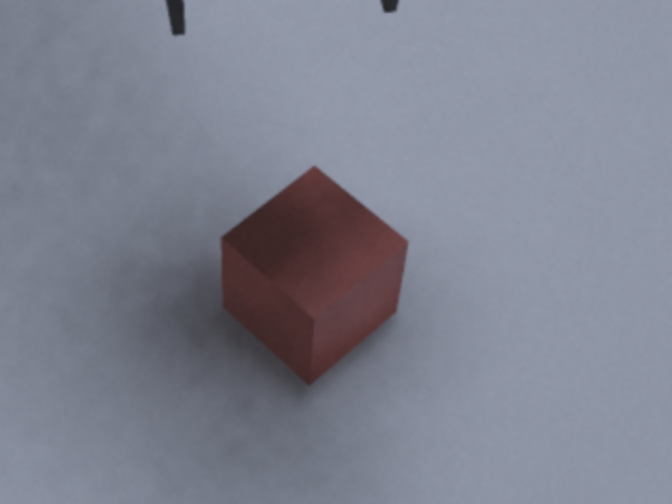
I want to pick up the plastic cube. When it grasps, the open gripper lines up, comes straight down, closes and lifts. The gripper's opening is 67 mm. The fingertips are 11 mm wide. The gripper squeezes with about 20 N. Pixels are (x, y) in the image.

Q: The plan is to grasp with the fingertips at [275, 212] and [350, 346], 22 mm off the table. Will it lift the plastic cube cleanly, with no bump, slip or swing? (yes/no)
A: yes
